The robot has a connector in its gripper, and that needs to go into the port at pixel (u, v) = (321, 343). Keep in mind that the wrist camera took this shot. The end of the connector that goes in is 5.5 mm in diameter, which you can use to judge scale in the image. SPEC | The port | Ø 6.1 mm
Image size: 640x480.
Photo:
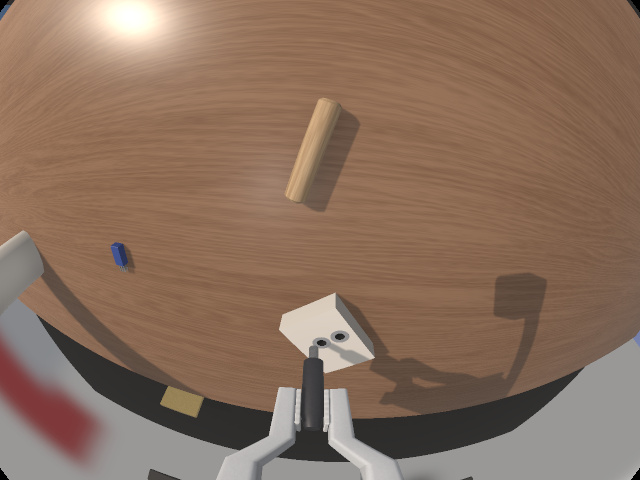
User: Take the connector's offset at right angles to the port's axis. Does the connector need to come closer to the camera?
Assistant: No.

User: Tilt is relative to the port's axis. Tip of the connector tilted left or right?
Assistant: Left

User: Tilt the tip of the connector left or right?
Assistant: Right

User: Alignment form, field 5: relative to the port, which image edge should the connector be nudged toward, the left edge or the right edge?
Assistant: Right edge

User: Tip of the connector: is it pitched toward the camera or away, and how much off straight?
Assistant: Toward, 2°

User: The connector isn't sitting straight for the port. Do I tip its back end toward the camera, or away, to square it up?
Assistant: Toward
